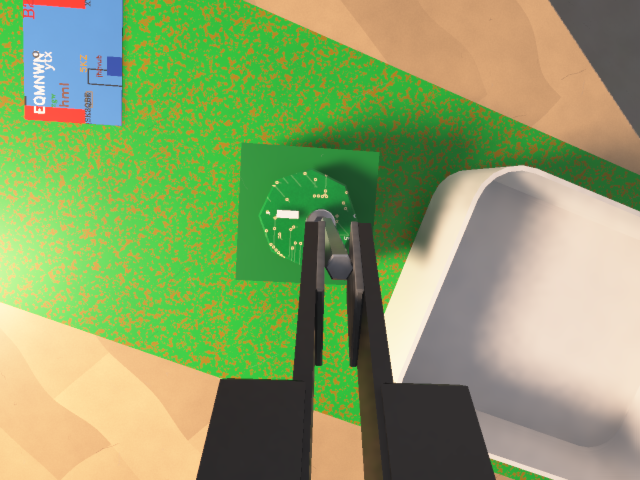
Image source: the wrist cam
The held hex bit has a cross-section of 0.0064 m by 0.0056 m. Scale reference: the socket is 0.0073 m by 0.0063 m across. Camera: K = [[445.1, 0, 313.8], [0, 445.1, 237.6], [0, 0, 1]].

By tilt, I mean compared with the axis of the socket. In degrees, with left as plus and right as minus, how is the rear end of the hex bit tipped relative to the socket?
+3.4°
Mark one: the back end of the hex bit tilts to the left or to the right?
left
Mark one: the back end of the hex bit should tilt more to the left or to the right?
right
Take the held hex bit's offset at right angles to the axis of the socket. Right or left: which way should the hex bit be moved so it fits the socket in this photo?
left
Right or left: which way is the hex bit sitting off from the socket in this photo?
right
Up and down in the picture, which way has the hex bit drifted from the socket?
Up
